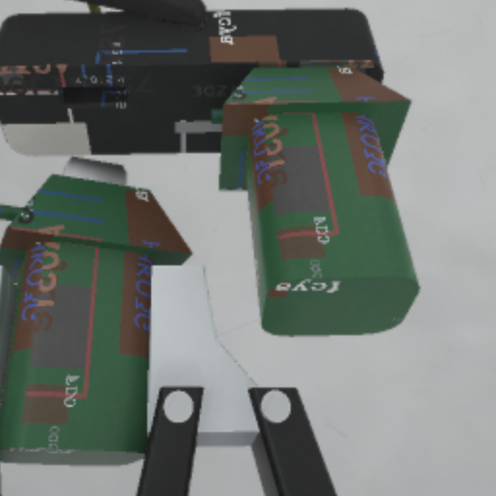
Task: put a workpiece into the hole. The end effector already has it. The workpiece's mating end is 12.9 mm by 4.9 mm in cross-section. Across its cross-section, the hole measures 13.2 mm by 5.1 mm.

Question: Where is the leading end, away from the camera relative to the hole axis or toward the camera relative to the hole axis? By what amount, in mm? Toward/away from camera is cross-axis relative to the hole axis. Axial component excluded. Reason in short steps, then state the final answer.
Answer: Leading end at [95, 165], hole at [94, 97]
Gap along the axis ≈ 8.7 mm
Pushed straight in, it lands at [98, 133]
Its miss has a component of 35.4 px away from the camera
Scale that way ≈ 3.01 px/mm
Offset = 35.4 / 3.01 = 11.8 mm
Final answer: away, 11.8 mm

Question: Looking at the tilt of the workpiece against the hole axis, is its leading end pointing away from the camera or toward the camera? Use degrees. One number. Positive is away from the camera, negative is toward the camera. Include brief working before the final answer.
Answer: If it were straight, the workpiece would be seen about 54° from end-on
It's seen about 62° from end-on
Its back end leans 62 - 54 = 8° away from the camera, so its leading end points toward the camera
Final answer: -8

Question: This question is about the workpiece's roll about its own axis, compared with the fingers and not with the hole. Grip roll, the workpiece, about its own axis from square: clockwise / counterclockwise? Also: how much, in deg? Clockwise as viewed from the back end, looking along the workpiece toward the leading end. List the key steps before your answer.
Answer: Across its leading end, its midline runs from [69, 160] to [120, 169]
Square in the fingers, that would run from [69, 165] to [120, 165]
So it's rolled about 20° clockwise
Final answer: clockwise, 20°

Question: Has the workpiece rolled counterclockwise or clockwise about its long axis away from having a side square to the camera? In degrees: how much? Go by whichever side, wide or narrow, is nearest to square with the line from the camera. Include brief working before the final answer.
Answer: Across its leading end, its midline runs from [69, 160] to [120, 169]
Square to the camera, that would run from [69, 163] to [120, 167]
So it's rolled about 11° clockwise
Final answer: clockwise, 11°

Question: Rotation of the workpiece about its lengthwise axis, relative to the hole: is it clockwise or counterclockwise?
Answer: clockwise

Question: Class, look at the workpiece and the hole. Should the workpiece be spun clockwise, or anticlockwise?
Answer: anticlockwise
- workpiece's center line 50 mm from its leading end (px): [71, 427]
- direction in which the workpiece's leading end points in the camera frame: [0.00, -0.82, 0.57]
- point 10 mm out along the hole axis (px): [91, 135]
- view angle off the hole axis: 48°
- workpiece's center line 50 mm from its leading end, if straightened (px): [73, 417]
